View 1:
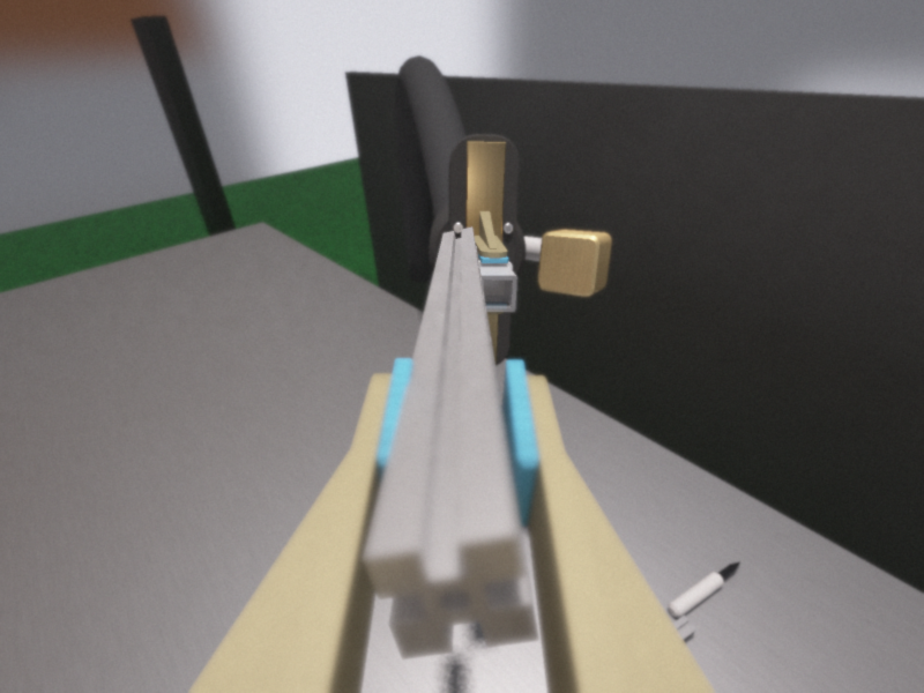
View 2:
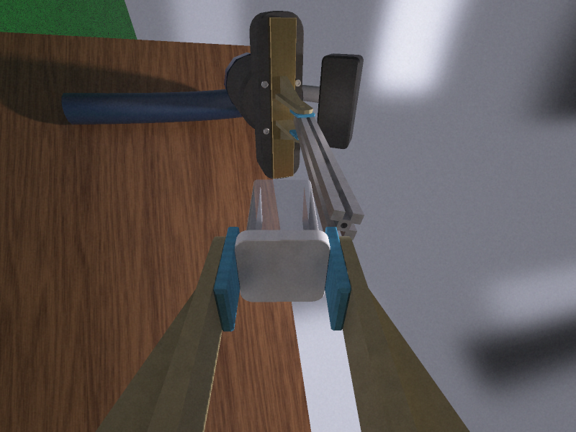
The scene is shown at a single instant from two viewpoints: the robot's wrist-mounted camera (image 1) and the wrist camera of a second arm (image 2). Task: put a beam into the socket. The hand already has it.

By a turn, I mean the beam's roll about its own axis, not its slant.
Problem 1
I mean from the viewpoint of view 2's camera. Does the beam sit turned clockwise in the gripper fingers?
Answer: Yes
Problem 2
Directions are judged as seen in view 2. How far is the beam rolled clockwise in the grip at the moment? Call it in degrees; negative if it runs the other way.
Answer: +13
